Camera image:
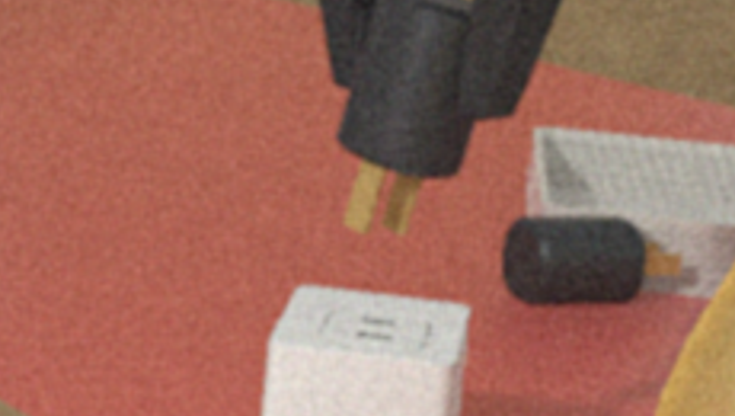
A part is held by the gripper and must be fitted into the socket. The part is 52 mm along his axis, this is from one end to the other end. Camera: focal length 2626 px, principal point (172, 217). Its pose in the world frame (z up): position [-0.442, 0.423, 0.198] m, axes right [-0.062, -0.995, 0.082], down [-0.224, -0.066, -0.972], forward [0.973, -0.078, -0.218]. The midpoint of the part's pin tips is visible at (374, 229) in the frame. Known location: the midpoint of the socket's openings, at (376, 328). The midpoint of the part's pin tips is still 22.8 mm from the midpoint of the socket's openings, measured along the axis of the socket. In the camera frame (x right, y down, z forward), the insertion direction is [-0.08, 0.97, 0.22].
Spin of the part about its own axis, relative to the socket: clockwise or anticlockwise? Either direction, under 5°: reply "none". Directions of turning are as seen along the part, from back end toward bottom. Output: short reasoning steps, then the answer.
Across its bottom, its midline runs from (363, 224) to (385, 235)
Matched to the socket, that would run from (360, 225) to (388, 234)
So it's rolled about 36° clockwise
Answer: Clockwise

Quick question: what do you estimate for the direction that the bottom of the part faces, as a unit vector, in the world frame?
[0.03, 0.19, -0.98]

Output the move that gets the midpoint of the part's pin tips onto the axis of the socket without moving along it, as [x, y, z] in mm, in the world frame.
[3.5, -3.3, 0.0]

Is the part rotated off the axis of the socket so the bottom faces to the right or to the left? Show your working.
Bottom at (374, 229)
30 mm back along its center line: (415, 97)
If it were straight, that would be at (388, 92)
The difference has a component of 27.6 px to the right
At about 4.73 px/mm, that's 27.6 / 4.73 = 5.8 mm
Its back end leans asin(5.8 / 30) = 11° that way, so its bottom points to the left
Answer: Left

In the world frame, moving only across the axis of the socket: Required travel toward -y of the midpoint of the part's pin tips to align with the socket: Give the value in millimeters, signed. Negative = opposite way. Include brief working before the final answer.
Move to the right ≈ 2.7 mm, along [-0.16, -0.99, 0.00]
Move further from the camera ≈ 4.0 mm, along [0.99, -0.16, 0.00]
y: 2.7 × -0.99 + 4.0 × -0.16 = -3.3 mm
Answer: +3.3

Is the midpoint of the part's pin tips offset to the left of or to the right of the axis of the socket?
Left

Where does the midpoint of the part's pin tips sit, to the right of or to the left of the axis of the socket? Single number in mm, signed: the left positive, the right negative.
+2.7

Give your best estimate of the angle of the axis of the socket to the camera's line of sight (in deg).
75°

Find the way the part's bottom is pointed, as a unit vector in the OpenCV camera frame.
[-0.27, 0.93, 0.23]

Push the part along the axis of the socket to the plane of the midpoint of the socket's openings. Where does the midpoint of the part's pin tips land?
(364, 332)
